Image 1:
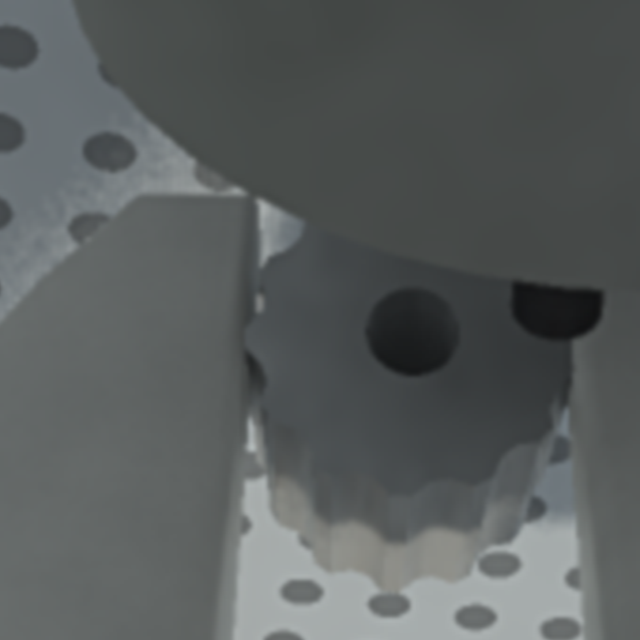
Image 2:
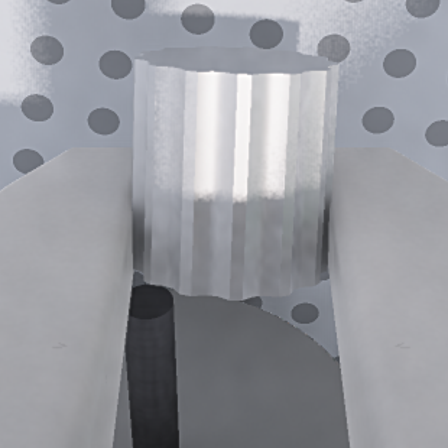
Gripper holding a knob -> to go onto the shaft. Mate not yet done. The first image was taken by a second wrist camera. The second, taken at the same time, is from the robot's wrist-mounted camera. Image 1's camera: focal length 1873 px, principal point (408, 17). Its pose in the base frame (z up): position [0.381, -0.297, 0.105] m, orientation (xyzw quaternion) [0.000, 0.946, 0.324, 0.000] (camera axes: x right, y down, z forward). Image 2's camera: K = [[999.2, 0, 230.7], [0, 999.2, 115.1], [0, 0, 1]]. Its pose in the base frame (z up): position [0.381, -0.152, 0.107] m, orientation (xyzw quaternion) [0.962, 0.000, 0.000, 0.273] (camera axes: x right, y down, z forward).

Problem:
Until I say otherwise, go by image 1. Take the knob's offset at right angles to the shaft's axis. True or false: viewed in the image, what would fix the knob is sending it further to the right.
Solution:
True
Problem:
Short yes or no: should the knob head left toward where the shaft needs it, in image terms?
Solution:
No
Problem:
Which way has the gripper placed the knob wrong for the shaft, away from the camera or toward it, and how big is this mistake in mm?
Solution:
Away from the camera, 1.0 mm.
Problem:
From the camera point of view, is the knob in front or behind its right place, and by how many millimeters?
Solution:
Behind, 1.0 mm
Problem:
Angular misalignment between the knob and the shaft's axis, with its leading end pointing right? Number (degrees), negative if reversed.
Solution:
3
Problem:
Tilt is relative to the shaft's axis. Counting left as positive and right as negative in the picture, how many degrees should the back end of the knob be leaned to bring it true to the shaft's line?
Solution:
-3°
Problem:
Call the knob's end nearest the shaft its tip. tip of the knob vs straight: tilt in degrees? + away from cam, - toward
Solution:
-21°
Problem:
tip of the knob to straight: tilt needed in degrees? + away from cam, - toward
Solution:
+21°
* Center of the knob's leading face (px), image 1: (412, 331)
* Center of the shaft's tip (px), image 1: (556, 306)
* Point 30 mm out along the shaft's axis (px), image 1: (534, 624)
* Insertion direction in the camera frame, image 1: [0.00, -0.79, -0.61]
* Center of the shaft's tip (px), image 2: (147, 301)
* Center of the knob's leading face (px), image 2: (228, 263)
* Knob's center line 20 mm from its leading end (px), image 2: (236, 62)
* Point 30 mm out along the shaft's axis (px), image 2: (131, 30)
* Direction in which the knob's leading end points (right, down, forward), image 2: [-0.04, 0.98, 0.19]
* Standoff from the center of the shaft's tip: 3.6 mm
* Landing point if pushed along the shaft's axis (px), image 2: (228, 291)
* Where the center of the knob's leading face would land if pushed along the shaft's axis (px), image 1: (412, 287)
